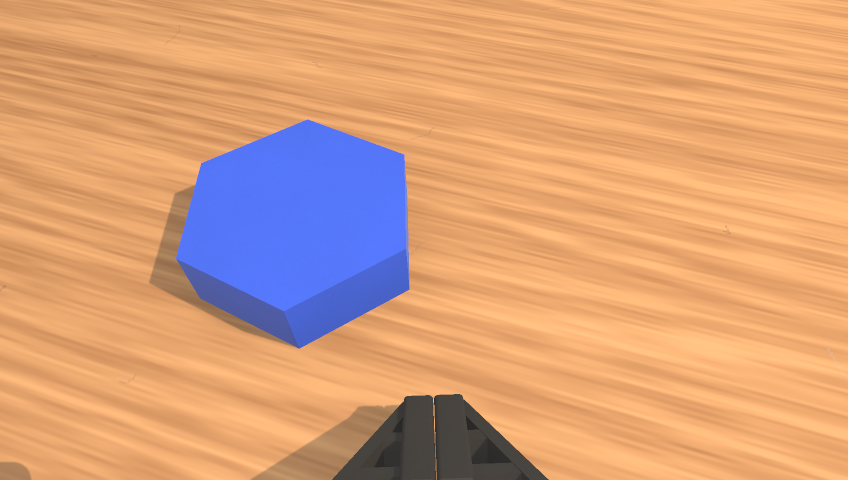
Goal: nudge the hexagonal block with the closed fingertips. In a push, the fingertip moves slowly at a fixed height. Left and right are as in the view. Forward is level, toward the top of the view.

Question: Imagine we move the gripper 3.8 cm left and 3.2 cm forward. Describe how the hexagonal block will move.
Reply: It slides, and turns clockwise by about 15° (seen from above).

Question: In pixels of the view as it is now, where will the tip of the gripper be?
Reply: (284, 301)

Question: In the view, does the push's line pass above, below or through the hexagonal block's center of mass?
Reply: Below it
